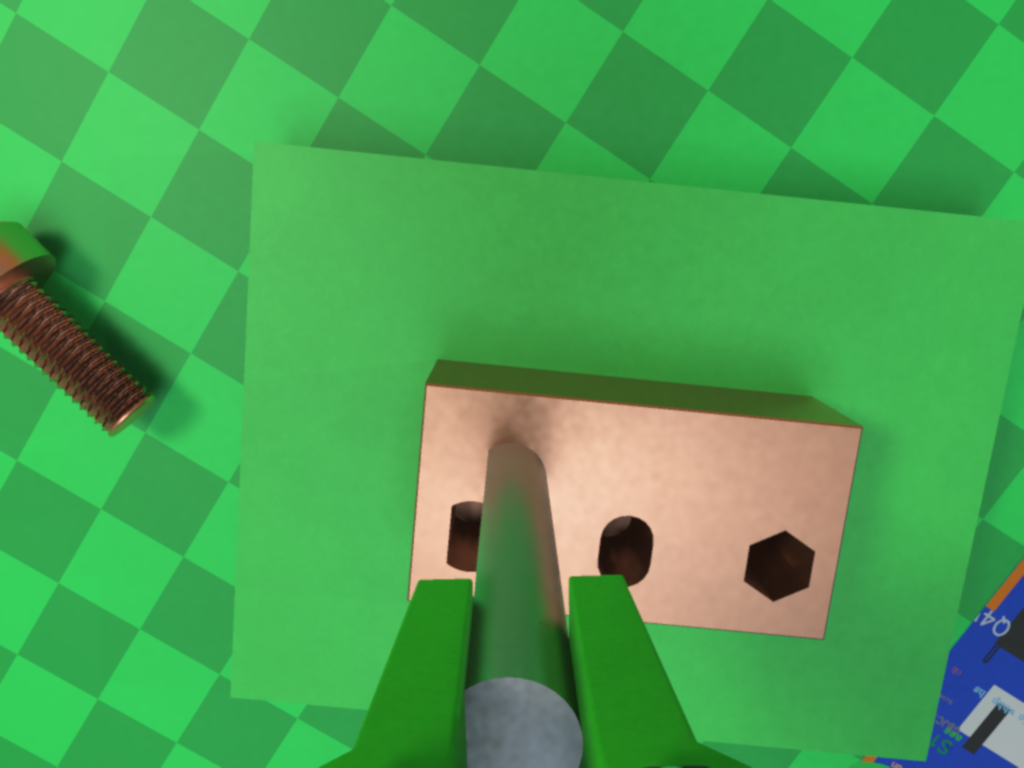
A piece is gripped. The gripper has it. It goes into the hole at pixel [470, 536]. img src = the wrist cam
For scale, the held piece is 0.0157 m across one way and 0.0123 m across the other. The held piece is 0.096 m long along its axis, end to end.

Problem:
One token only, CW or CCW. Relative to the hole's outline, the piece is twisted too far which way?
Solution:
CCW
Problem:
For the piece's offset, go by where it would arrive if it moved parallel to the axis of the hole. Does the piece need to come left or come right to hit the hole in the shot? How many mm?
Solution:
Left, 8 mm
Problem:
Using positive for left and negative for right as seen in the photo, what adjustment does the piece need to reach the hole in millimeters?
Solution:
+8 mm
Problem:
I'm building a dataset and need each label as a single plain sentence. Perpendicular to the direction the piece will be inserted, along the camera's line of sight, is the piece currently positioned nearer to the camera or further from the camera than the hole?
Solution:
It is positioned nearer to the camera.
